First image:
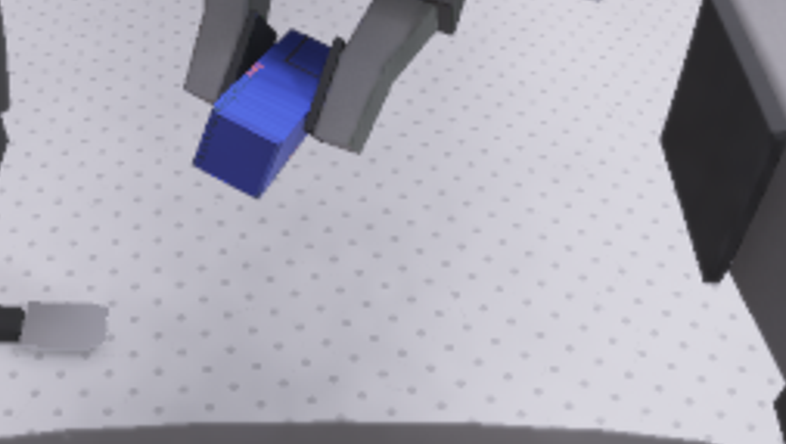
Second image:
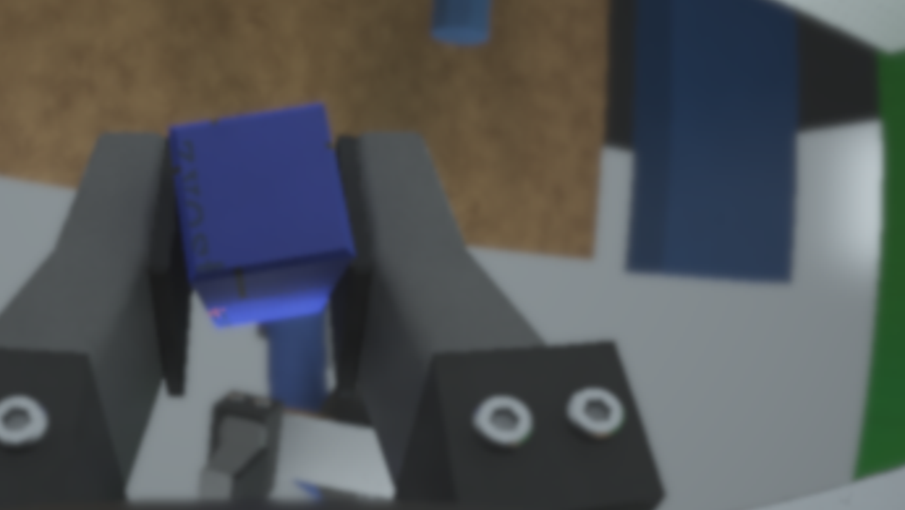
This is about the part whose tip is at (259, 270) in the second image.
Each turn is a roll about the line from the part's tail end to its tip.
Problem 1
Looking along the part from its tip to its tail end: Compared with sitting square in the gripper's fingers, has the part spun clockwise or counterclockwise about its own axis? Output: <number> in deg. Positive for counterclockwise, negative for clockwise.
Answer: -9.5
